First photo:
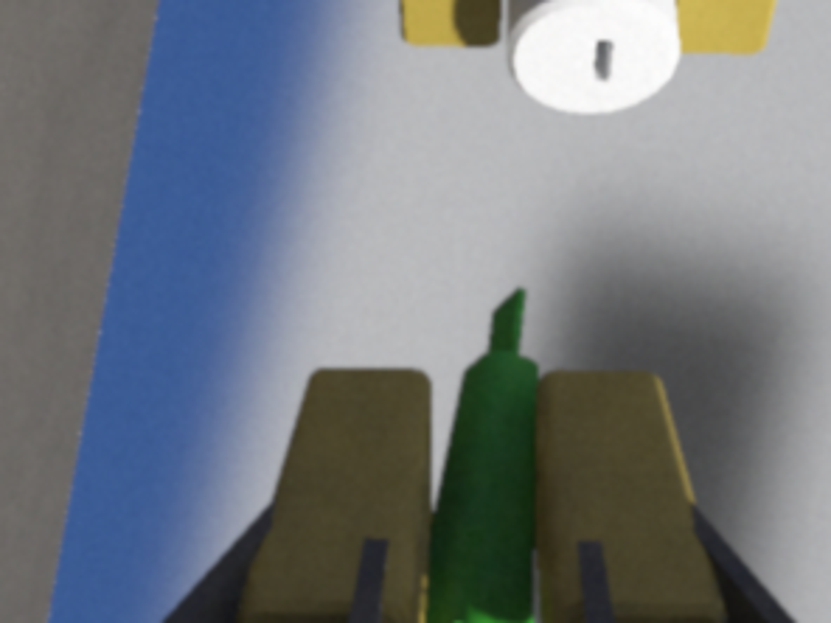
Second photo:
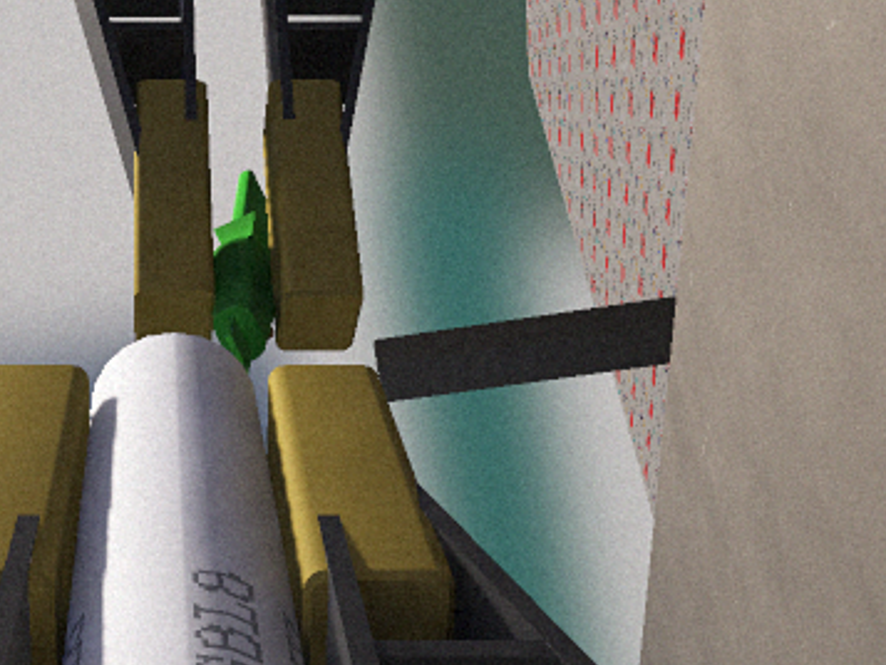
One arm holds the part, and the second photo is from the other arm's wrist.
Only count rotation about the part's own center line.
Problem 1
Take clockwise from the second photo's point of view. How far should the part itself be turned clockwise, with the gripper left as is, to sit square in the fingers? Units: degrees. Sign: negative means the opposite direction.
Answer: 26
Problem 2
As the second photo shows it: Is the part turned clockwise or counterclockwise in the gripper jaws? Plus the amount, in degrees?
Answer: 26° counterclockwise
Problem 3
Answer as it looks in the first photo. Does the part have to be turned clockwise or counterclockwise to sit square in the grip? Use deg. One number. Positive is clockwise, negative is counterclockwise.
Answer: -26
